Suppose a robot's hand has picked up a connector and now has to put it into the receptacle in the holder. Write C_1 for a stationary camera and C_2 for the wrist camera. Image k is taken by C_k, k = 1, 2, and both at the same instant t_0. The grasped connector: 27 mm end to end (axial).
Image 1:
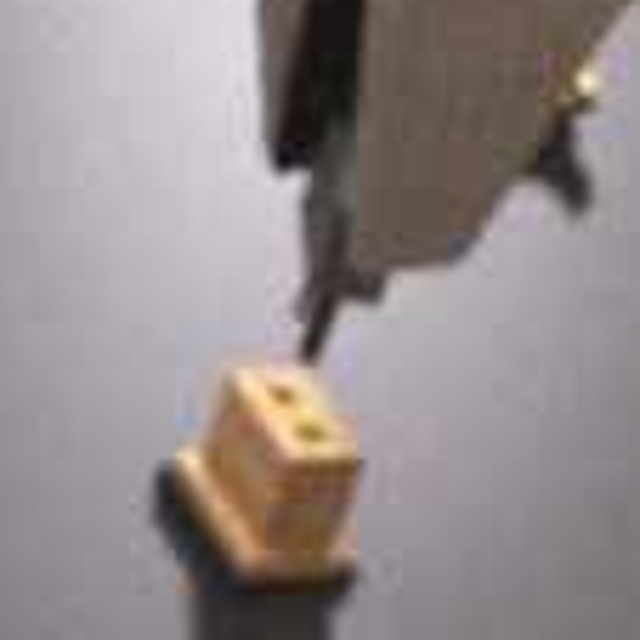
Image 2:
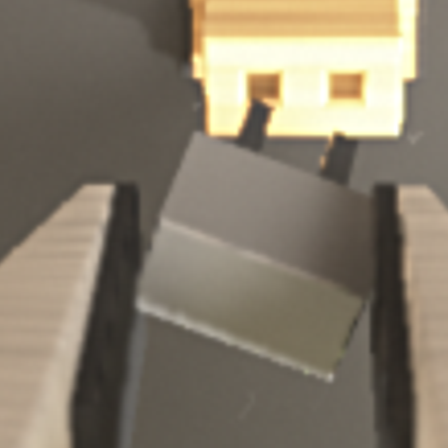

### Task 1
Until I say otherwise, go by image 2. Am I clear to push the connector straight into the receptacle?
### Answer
Not yet. Swing the connector's tail end 9 deg to the right and 3 deg away from the viewer, pivoting on its tip. Roll it 19 deg anticlockwise, as seen from its tail end. Move the connector 2.8 mm away from the viewer. Then push it straight in.

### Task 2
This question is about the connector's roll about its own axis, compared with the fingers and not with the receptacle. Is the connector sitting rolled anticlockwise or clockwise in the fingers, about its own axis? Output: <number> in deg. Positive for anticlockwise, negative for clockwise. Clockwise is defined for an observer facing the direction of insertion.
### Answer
-19
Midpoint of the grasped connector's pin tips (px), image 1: [304, 338]
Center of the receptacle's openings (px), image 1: [297, 413]
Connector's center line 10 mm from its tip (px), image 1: [328, 277]
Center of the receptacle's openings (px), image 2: [302, 88]
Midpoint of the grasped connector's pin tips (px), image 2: [300, 128]
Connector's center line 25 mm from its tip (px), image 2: [251, 286]
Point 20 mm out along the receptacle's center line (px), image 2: [301, 209]
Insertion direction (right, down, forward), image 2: [0.00, -0.46, 0.89]
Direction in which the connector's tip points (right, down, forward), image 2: [0.15, -0.41, 0.90]
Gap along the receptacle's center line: 11.3 mm
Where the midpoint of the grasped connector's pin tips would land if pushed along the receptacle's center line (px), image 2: [301, 64]
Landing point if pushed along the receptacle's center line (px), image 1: [278, 413]
